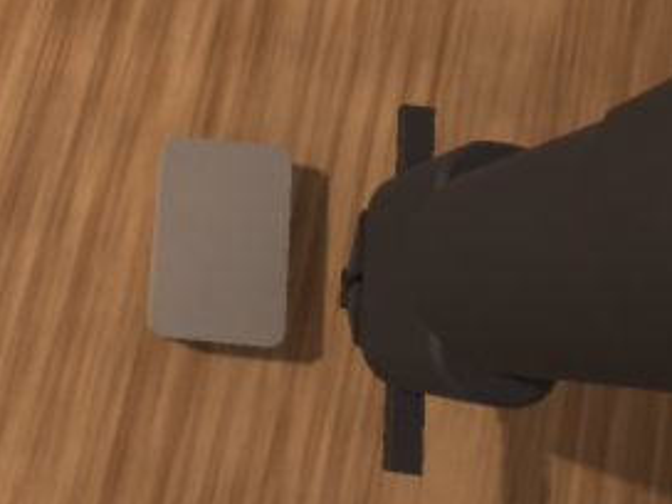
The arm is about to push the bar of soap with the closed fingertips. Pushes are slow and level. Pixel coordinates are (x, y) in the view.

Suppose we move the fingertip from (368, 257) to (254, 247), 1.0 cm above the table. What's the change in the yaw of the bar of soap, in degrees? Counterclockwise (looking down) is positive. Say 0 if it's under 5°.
0
